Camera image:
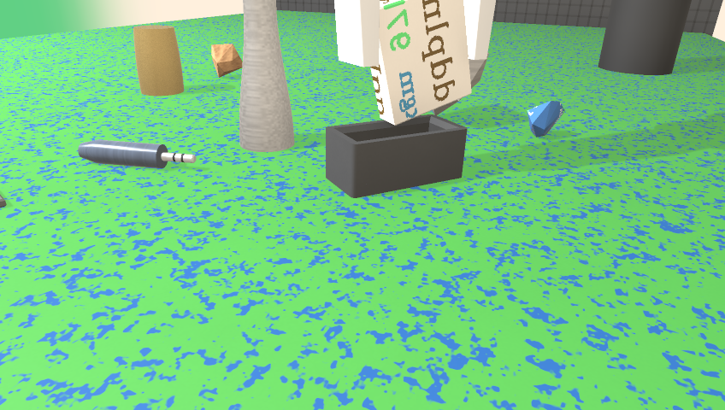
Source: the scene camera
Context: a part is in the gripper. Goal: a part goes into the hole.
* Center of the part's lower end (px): [426, 106]
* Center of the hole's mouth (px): [397, 127]
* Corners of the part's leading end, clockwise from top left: [382, 119], [454, 89], [469, 94], [395, 125]
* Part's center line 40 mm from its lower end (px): [412, 5]
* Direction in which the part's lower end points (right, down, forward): [0.20, 0.83, 0.53]
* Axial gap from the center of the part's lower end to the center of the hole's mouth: 4.9 mm
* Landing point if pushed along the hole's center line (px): [425, 118]

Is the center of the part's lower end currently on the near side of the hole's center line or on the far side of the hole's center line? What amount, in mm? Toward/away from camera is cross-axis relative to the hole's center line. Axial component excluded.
Far side, 16.6 mm

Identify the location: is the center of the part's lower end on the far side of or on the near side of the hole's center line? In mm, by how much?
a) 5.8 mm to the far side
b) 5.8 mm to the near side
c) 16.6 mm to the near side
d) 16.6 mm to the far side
d

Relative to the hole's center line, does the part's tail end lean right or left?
Left

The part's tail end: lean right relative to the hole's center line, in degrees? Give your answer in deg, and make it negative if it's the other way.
-12

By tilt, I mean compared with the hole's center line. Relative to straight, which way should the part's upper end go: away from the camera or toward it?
Its upper end should go away from the camera.

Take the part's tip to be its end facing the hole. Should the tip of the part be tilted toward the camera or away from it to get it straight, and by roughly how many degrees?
Toward the camera, 9°
